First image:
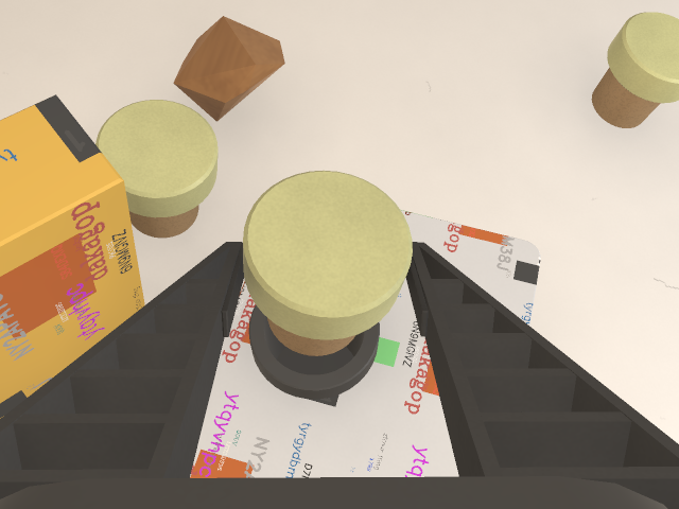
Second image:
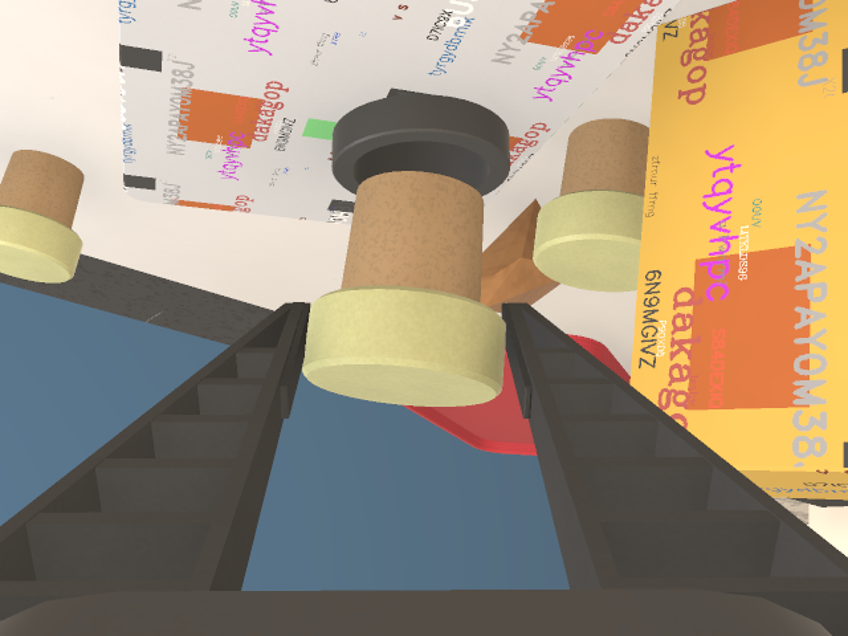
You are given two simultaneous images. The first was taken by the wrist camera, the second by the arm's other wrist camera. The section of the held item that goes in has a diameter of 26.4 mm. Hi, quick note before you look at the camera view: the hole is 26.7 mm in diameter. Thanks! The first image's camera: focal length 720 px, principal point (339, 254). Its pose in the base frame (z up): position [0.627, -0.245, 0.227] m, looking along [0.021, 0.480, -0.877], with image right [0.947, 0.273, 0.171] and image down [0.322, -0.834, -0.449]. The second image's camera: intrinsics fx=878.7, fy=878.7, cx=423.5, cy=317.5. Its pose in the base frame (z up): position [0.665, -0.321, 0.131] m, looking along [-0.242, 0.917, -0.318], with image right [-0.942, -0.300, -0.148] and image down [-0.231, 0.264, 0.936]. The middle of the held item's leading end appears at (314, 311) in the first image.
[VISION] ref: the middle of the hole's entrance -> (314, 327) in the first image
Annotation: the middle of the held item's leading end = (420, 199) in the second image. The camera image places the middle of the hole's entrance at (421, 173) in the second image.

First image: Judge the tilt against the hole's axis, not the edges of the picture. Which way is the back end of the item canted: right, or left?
It's canted right.

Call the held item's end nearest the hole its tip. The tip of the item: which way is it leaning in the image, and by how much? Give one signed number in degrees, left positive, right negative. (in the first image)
5.4°

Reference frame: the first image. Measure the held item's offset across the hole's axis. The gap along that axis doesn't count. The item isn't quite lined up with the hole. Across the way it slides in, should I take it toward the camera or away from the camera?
toward
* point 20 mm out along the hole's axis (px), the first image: (313, 293)
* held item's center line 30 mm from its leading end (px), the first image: (325, 254)
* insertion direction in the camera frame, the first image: [-0.02, 0.49, 0.87]
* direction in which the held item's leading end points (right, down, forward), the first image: [-0.11, 0.49, 0.87]
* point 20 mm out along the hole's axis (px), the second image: (421, 270)
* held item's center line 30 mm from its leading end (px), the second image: (405, 347)
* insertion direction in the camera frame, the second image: [0.00, -0.96, 0.28]
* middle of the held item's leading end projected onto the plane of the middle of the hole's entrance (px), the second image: (420, 178)
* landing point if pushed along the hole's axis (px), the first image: (314, 318)
